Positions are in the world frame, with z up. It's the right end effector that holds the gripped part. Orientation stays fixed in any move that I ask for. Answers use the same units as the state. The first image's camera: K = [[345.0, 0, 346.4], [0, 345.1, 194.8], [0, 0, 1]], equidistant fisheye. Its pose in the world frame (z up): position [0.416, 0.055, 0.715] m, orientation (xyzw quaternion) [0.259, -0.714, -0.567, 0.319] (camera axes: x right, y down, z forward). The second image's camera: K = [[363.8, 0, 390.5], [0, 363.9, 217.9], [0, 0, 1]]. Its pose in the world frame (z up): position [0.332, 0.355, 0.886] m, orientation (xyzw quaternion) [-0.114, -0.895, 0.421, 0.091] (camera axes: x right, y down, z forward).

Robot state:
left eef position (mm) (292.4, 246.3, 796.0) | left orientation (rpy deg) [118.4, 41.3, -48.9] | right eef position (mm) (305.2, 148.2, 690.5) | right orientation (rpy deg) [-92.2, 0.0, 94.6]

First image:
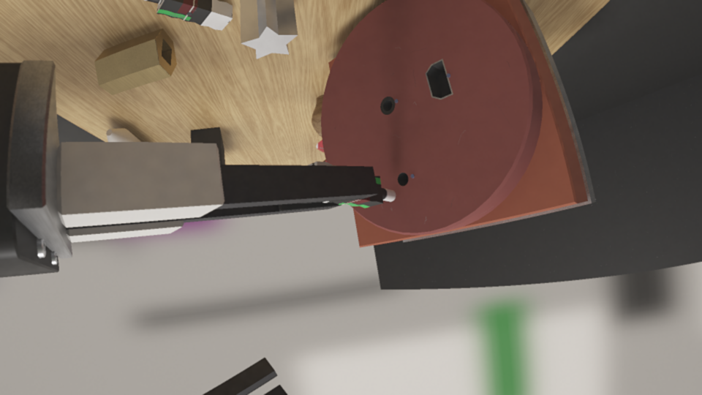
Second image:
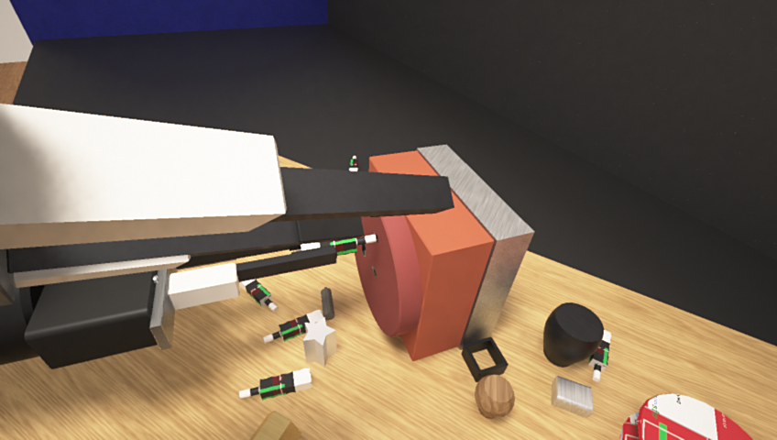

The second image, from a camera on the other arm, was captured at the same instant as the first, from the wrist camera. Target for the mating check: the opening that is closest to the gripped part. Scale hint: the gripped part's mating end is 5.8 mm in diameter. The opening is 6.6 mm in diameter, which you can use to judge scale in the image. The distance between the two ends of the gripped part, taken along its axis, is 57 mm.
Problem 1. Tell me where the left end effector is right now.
(292.4, 246.3, 796.0)
